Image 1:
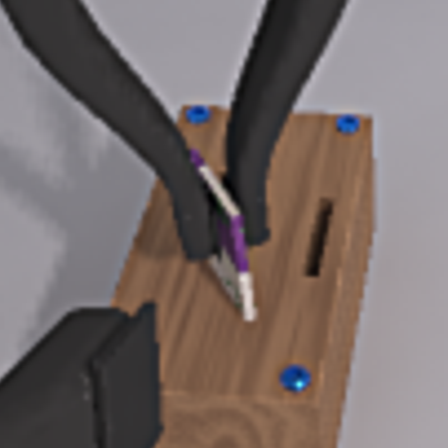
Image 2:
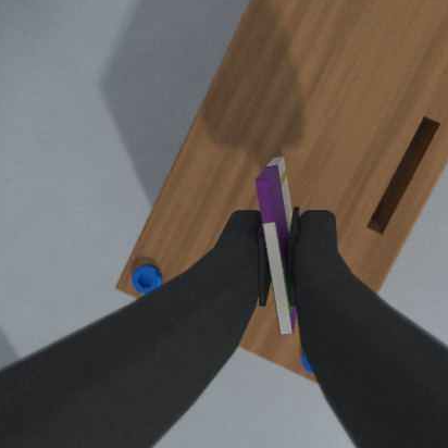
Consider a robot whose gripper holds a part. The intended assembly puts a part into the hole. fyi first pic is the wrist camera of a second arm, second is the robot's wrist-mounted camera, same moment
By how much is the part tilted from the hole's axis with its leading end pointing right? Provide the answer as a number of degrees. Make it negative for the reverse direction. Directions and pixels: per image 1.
0
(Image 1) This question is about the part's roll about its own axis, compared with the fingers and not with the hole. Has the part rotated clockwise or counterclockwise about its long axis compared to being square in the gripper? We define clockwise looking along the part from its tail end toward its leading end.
counterclockwise
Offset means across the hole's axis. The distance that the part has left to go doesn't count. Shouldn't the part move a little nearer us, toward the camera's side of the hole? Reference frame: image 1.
No
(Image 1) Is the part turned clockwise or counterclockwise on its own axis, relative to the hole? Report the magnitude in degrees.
counterclockwise, 35°
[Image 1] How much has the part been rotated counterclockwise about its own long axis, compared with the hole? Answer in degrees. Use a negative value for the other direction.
35
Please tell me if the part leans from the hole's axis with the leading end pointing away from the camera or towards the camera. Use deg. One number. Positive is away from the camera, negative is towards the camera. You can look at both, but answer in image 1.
-1
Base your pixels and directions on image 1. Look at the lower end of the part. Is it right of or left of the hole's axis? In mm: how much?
left, 21 mm
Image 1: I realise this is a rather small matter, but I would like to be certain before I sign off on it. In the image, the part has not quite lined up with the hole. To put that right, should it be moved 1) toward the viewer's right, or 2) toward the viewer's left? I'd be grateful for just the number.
1
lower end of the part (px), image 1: [229, 285]
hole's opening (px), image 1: [319, 236]
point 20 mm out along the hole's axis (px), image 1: [313, 173]
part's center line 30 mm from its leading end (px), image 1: [213, 188]
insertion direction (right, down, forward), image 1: [-0.01, 0.71, 0.70]
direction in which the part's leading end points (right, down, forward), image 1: [-0.01, 0.72, 0.69]
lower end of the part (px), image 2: [287, 214]
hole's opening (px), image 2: [403, 176]
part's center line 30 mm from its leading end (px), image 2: [275, 254]
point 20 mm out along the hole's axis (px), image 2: [419, 193]
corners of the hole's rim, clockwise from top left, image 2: [424, 115], [440, 123], [382, 235], [366, 227]
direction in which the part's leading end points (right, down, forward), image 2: [0.00, -0.11, 0.99]
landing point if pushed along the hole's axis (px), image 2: [287, 214]
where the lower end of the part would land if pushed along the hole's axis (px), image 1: [229, 286]
